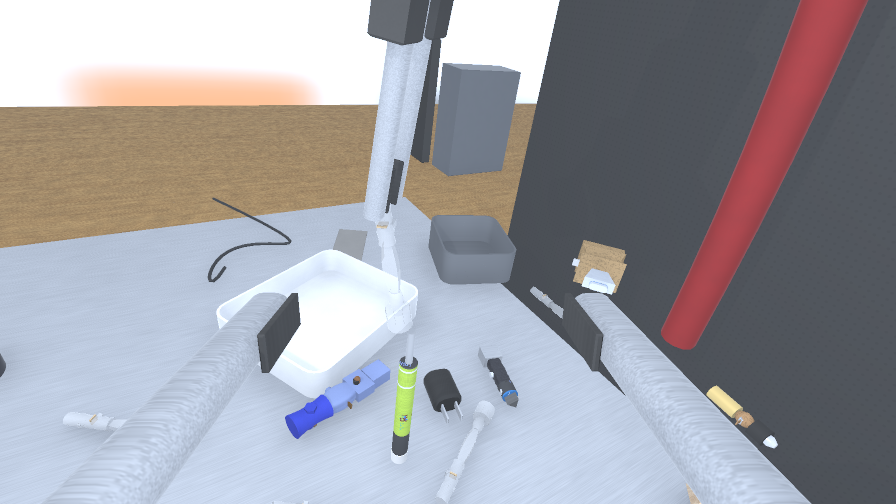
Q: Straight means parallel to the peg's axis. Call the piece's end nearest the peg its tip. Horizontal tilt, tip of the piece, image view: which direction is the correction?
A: Left

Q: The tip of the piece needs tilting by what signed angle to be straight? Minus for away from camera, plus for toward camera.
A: +2°

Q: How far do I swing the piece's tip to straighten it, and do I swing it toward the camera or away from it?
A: 2°, toward the camera

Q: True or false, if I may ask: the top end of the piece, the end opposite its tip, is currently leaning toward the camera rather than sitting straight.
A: True

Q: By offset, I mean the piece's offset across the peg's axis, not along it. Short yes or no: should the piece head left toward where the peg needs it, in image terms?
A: No

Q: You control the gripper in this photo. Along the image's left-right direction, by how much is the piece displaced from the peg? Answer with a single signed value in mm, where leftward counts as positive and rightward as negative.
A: +7.8 mm

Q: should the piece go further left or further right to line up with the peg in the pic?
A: further right
